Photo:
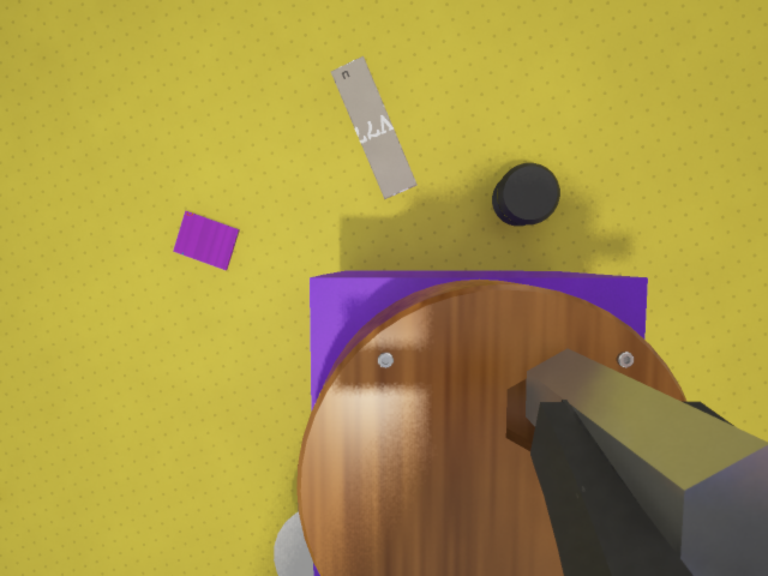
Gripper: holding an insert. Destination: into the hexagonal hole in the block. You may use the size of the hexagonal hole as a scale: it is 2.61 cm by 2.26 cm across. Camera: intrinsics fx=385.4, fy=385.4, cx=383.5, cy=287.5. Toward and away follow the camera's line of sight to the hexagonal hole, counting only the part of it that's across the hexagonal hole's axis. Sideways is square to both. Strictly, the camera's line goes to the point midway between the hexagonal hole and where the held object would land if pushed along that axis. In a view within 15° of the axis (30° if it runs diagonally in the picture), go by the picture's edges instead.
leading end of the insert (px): [565, 393]
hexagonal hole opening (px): [549, 413]
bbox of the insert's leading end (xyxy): [525, 351, 606, 435]
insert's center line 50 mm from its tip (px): [752, 527]
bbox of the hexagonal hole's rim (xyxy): [506, 367, 593, 458]
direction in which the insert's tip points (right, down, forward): [-0.01, -0.07, 1.00]
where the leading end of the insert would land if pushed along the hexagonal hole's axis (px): [563, 392]
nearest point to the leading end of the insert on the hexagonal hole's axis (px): [551, 415]
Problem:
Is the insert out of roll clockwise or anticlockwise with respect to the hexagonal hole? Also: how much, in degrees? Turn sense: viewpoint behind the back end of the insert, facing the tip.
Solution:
0 deg
